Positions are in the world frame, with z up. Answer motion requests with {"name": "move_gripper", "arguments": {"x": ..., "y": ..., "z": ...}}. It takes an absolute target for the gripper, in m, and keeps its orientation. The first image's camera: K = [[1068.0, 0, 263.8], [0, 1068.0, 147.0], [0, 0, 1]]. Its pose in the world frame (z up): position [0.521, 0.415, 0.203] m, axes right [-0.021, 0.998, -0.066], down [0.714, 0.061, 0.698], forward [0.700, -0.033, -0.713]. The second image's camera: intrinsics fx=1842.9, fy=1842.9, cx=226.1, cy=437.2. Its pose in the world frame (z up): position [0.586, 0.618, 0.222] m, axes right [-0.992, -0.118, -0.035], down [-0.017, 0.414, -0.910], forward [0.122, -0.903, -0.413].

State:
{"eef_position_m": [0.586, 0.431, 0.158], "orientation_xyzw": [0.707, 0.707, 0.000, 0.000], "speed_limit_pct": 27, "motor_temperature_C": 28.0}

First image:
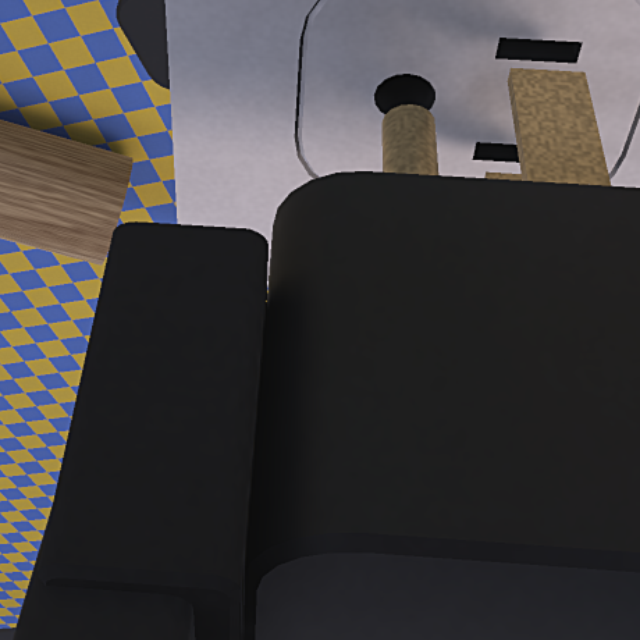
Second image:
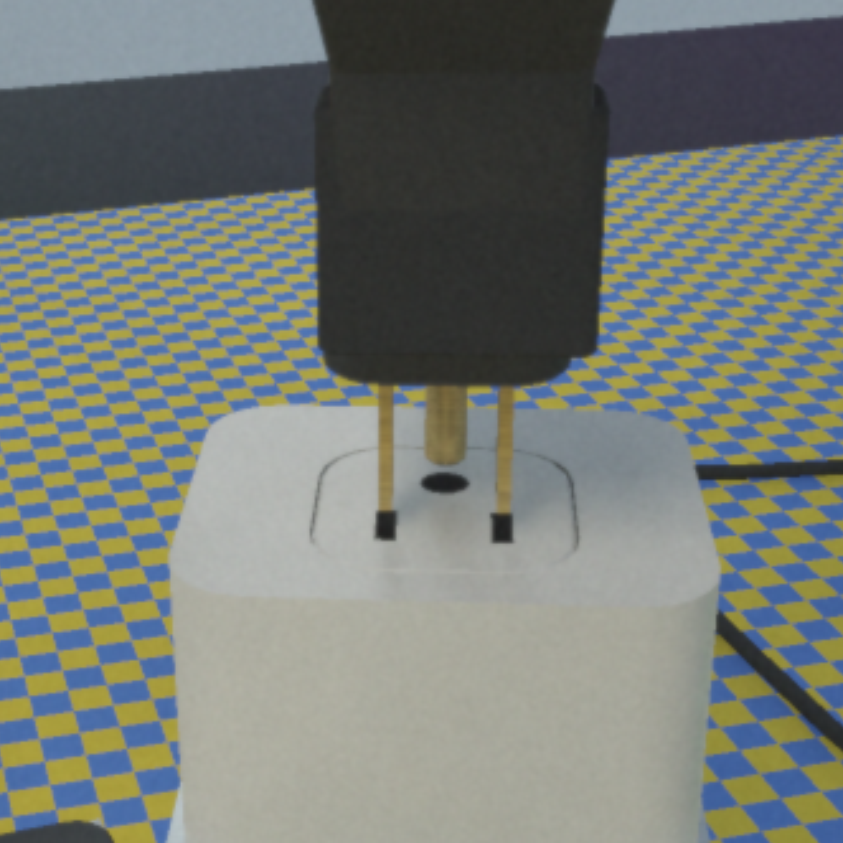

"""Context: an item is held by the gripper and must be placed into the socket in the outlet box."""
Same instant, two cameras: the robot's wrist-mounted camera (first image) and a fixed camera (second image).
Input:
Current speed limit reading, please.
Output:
27%

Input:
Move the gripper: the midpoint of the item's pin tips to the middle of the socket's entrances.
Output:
{"name": "move_gripper", "arguments": {"x": 0.586, "y": 0.431, "z": 0.155}}
